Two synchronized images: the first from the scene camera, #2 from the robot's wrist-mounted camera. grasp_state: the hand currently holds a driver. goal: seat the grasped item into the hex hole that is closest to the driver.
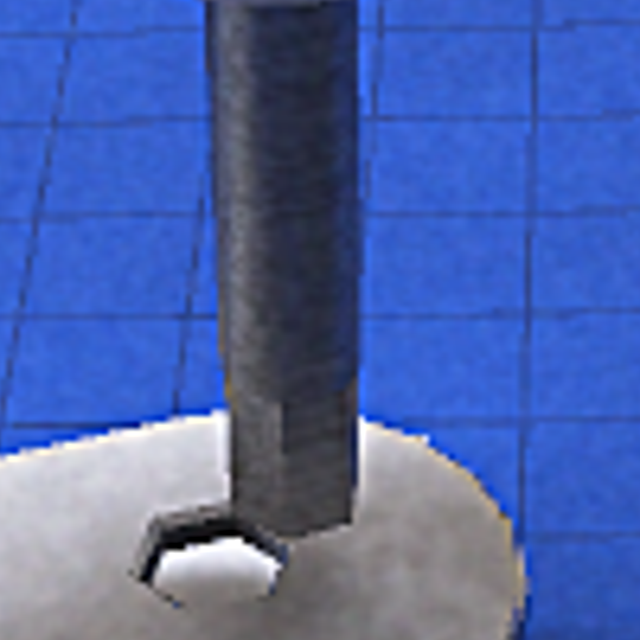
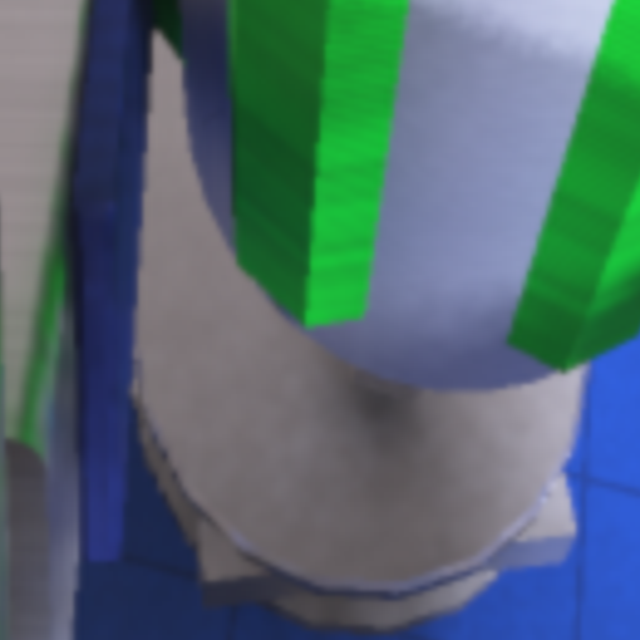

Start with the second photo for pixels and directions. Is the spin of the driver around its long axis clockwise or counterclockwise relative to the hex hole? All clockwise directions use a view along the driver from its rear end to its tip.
counterclockwise

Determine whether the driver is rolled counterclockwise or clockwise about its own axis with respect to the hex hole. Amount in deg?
counterclockwise, 8°

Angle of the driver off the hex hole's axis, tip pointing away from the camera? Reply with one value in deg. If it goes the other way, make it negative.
3

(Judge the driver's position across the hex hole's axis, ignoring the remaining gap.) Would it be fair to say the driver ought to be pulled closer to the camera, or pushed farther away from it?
pushed

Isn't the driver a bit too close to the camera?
Yes

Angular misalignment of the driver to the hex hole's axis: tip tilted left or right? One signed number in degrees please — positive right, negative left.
1
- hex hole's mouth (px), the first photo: (212, 554)
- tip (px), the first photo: (295, 501)
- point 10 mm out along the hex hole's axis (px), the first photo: (197, 409)
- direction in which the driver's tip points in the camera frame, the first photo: [0.01, 0.70, 0.71]
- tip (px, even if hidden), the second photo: (393, 336)
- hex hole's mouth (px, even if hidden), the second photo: (394, 272)
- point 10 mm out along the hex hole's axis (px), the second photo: (407, 213)
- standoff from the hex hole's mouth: 3 mm
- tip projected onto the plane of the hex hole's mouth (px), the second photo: (389, 354)
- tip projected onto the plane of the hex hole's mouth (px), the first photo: (299, 550)

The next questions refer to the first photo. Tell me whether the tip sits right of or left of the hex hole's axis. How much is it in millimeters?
right, 5 mm

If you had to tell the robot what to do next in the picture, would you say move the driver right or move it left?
I'd say move it left.

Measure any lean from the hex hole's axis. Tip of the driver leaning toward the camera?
No

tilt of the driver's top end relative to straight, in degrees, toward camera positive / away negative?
+2°
